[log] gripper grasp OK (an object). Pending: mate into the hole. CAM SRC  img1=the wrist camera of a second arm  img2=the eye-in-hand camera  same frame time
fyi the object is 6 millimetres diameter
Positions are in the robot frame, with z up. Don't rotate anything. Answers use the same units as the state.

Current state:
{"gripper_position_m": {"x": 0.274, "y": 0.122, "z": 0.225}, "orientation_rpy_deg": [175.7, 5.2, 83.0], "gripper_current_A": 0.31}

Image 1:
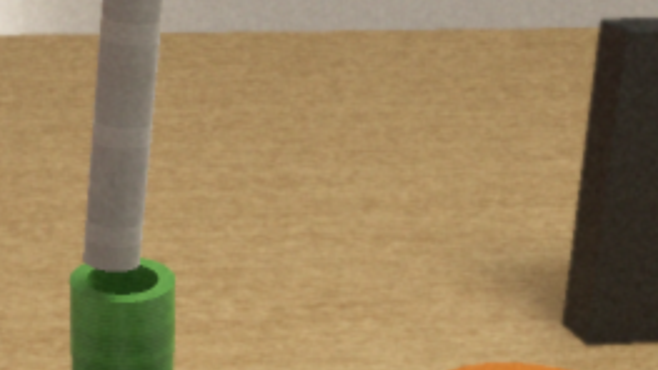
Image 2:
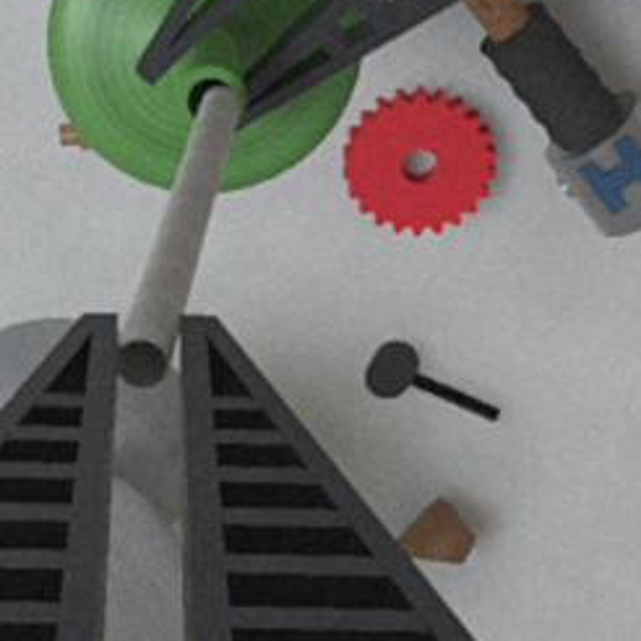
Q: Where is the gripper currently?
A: {"x": 0.274, "y": 0.122, "z": 0.225}

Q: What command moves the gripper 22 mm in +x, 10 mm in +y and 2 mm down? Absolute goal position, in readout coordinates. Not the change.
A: {"x": 0.296, "y": 0.132, "z": 0.223}

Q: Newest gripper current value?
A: 0.31 A
